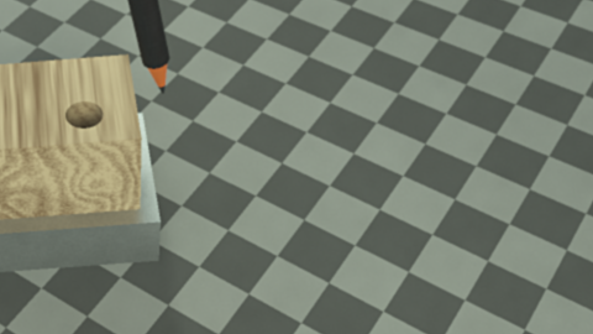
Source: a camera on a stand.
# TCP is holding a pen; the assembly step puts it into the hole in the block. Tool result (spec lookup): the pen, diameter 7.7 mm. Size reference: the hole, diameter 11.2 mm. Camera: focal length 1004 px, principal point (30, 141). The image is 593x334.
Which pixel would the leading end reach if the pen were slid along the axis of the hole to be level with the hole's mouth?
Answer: (162, 116)
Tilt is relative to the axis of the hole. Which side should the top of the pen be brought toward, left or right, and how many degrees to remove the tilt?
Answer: Right, 10°
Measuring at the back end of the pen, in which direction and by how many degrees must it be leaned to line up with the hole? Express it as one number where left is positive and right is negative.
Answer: -10°
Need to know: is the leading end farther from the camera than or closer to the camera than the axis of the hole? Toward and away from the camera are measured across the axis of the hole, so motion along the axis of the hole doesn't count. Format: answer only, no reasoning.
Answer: closer
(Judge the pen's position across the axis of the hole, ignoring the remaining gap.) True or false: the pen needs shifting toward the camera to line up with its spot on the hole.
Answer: False
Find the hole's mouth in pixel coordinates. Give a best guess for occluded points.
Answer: (84, 114)
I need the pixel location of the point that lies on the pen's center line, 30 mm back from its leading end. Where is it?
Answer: (145, 13)
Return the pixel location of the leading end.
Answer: (163, 92)
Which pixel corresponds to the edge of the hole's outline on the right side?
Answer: (103, 114)
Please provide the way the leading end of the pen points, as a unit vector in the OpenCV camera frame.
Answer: [0.25, 0.66, 0.71]
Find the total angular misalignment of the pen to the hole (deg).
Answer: 10°
